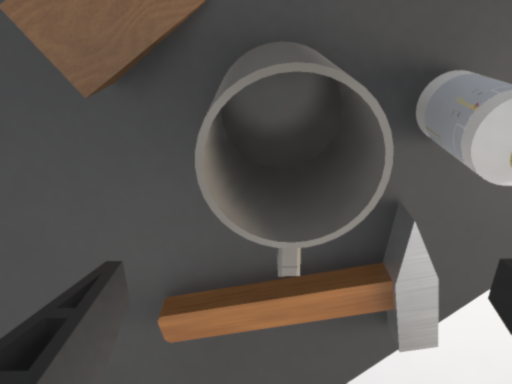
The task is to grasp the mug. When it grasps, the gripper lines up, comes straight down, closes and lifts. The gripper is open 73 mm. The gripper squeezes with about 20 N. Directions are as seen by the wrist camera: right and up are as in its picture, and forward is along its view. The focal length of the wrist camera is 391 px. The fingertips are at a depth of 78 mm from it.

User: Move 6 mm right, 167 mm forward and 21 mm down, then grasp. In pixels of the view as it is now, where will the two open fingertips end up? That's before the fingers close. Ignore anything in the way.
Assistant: [224, 253] and [341, 252]

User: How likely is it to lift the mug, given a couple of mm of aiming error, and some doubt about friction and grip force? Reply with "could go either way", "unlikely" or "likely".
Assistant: likely
